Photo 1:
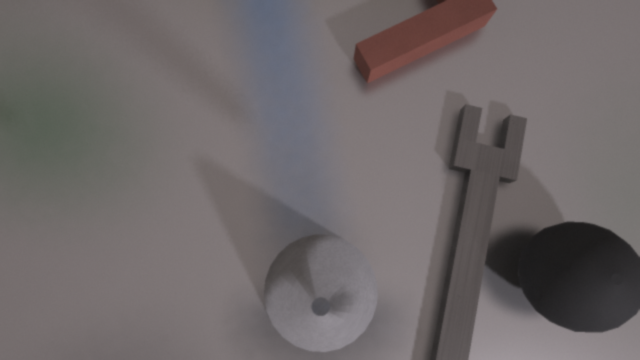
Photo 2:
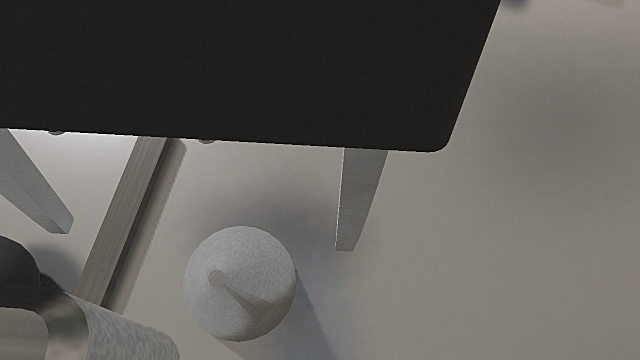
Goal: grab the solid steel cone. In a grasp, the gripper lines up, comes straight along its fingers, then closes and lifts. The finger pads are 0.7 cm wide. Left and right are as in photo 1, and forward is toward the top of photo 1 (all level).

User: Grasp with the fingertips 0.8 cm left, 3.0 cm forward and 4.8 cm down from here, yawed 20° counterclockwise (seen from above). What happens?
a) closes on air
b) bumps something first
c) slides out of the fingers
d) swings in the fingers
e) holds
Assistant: a
